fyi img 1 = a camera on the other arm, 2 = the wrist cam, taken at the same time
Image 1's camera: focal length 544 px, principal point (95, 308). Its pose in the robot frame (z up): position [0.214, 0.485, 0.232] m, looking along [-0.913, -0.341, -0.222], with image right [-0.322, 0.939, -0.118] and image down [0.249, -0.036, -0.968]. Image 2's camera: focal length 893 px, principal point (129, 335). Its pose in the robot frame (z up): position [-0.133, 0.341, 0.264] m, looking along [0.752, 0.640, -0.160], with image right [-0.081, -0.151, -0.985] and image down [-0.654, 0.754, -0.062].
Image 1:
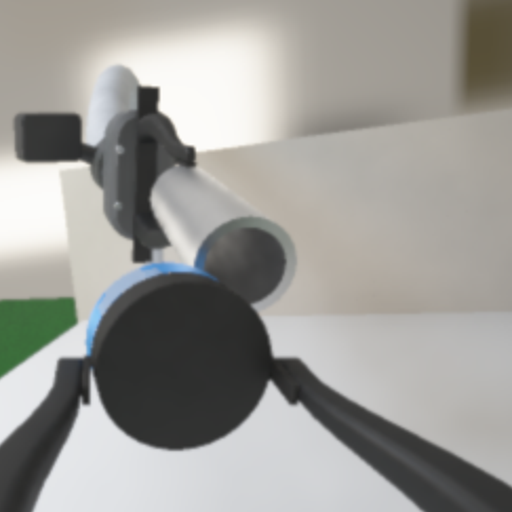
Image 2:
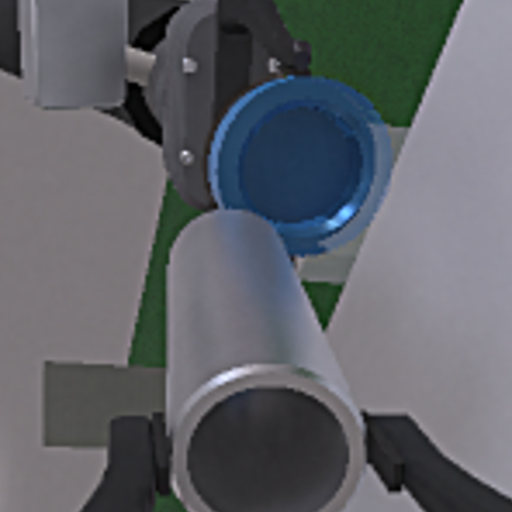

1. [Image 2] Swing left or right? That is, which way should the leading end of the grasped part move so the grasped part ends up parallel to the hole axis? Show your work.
Leading end at (227, 266)
50 mm back along its center line: (241, 333)
If it were straight, that would be at (271, 312)
The difference has a component of 28.4 px left
At about 4.79 px/mm, that's 28.4 / 4.79 = 5.9 mm
Its tail end leans asin(5.9 / 50) = 7° that way, so its leading end points right
So: Left

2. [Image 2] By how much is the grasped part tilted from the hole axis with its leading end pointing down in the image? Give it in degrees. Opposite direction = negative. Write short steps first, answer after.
Leading end at (227, 266)
50 mm back along its center line: (241, 333)
If it were straight, that would be at (271, 312)
The difference has a component of 21.2 px down in the image
At about 4.66 px/mm, that's 21.2 / 4.66 = 4.5 mm
Its tail end leans asin(4.5 / 50) = 5° that way, so its leading end points up in the image
So: -5

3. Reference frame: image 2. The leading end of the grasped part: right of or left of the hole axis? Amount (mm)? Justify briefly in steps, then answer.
Leading end at (227, 266), hole at (305, 169)
Gap along the axis ≈ 2.9 mm
Pushed straight in, it lands at (225, 264)
Its miss has a component of 76.0 px left
Scale that way ≈ 3.8 px/mm
Offset = 76.0 / 3.8 = 20.0 mm
So: 20.0 mm left

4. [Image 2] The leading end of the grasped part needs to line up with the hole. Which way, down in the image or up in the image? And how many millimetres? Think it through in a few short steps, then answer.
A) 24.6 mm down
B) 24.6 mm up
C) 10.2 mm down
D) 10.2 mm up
Leading end at (227, 266), hole at (305, 169)
Gap along the axis ≈ 2.9 mm
Pushed straight in, it lands at (225, 264)
Its miss has a component of 94.4 px down in the image
Scale that way ≈ 3.83 px/mm
Offset = 94.4 / 3.83 = 24.6 mm
So: B

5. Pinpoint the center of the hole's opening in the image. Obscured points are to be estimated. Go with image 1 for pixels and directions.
(163, 339)

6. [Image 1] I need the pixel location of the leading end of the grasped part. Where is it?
(244, 267)

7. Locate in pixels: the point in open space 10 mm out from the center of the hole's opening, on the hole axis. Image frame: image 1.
(155, 328)

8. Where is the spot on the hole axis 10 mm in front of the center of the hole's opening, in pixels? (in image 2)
(316, 172)

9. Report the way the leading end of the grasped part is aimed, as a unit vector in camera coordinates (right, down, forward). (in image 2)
[0.04, -0.35, 0.93]

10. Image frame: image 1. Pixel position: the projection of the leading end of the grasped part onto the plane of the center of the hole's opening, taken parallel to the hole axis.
(248, 269)
